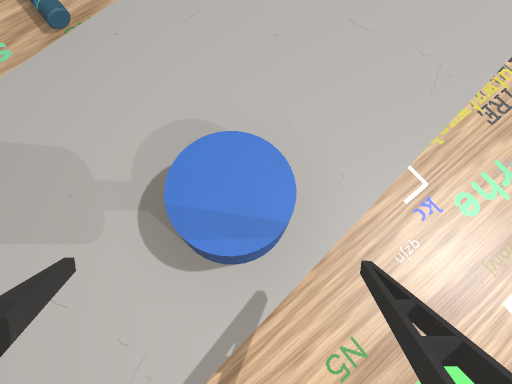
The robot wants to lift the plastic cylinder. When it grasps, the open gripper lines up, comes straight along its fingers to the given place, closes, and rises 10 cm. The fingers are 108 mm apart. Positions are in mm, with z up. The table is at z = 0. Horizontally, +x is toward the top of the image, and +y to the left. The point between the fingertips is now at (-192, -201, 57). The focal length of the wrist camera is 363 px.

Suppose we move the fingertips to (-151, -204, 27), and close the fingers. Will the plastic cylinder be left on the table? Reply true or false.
false

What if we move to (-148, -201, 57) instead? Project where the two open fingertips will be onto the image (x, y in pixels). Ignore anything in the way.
(91, 157) and (351, 162)

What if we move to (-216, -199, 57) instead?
(57, 335) and (361, 336)

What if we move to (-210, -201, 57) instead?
(67, 316) and (365, 318)

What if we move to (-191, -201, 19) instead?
(110, 272) and (336, 275)
